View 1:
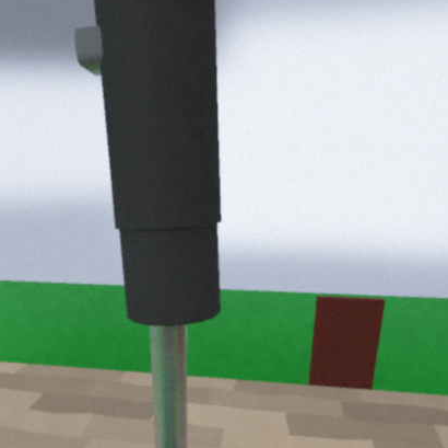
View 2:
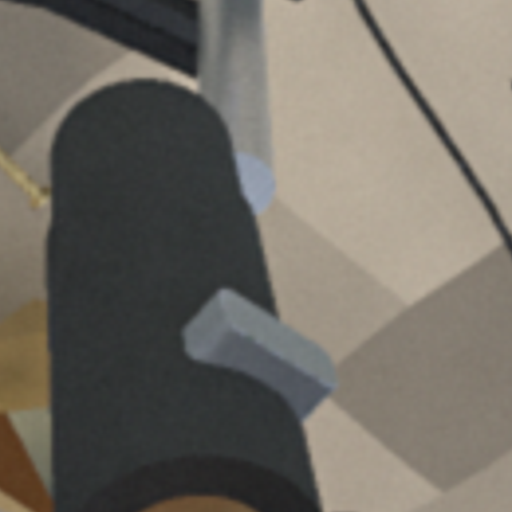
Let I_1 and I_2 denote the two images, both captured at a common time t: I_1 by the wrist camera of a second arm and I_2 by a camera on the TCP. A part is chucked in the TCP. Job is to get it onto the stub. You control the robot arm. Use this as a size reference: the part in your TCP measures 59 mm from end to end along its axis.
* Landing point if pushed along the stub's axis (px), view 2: (141, 152)
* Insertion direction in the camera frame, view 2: [-0.02, -0.47, 0.88]
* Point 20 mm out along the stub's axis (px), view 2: (240, 360)
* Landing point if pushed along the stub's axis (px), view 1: (173, 319)
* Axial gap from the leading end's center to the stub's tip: 0.7 mm
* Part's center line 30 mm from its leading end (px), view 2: (177, 439)
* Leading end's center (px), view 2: (141, 157)

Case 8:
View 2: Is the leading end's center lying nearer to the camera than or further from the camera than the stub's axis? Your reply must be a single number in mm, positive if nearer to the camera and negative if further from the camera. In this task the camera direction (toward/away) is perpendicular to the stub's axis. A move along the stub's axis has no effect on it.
2.5

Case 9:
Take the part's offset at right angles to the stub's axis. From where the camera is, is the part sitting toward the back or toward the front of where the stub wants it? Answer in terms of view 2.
front
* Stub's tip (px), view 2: (235, 186)
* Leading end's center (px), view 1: (173, 314)
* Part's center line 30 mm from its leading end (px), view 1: (157, 49)

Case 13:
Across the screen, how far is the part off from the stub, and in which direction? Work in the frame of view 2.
6.3 mm to the left

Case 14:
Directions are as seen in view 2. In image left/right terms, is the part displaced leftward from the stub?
Yes
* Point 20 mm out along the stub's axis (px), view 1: (164, 151)
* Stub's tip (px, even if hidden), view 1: (167, 304)

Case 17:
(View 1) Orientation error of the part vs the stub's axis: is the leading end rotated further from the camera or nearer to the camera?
Nearer

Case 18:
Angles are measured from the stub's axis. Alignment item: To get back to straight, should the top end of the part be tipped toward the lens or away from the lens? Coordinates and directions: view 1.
The top end should be tipped 5° toward the lens.
